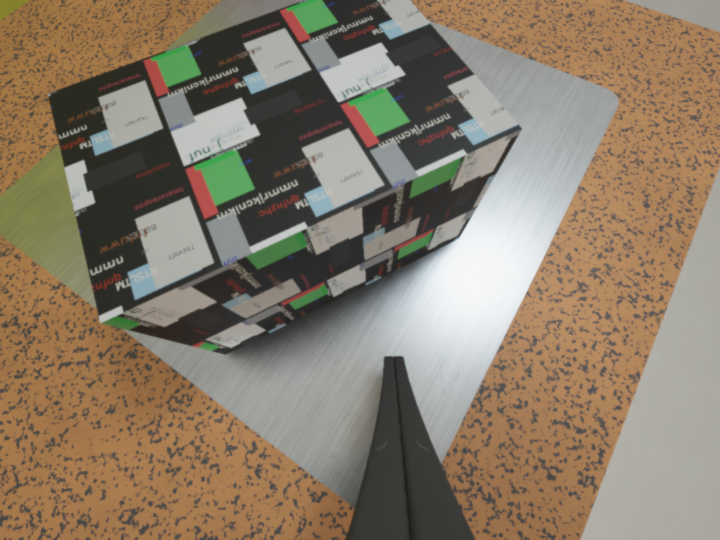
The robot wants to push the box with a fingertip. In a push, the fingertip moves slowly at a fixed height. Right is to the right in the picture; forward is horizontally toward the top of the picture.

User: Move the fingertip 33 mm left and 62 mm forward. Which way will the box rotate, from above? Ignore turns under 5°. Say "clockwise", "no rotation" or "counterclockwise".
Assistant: no rotation

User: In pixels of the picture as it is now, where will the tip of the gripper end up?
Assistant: [325, 240]

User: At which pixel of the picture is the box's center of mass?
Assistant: [297, 181]

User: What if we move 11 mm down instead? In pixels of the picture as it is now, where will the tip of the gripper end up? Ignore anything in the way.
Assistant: [391, 364]
